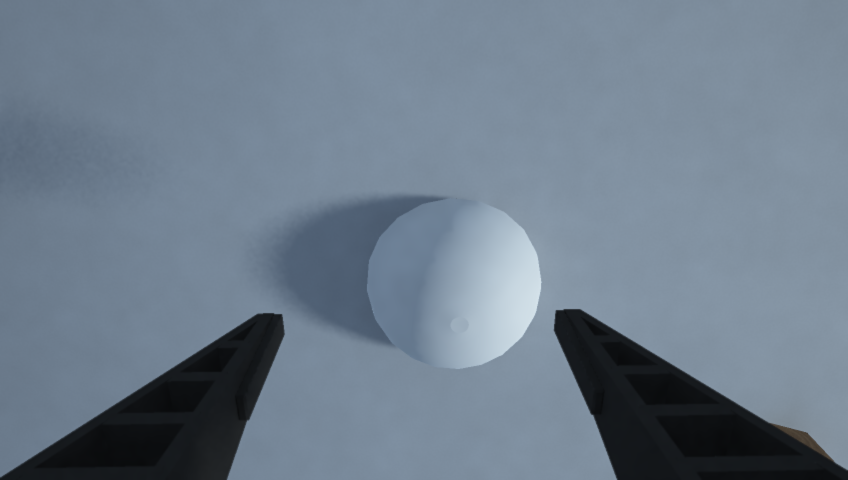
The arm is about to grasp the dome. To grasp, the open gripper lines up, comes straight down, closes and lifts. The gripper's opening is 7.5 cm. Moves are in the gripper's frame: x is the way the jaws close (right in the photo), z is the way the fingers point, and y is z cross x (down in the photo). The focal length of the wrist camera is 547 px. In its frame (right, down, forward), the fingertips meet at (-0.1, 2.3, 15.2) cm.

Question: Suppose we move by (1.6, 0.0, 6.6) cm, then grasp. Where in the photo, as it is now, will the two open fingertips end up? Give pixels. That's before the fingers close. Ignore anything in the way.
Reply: (363, 235) and (556, 232)

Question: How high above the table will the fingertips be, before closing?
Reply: 1.5 cm

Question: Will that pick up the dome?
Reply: No.

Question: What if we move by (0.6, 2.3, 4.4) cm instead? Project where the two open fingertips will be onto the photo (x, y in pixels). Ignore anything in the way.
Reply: (334, 316) and (538, 313)

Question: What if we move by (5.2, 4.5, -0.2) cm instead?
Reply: (470, 453) and (714, 449)

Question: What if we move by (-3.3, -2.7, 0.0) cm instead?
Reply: (145, 234) and (435, 230)

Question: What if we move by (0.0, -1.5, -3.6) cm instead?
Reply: (239, 351) and (602, 346)
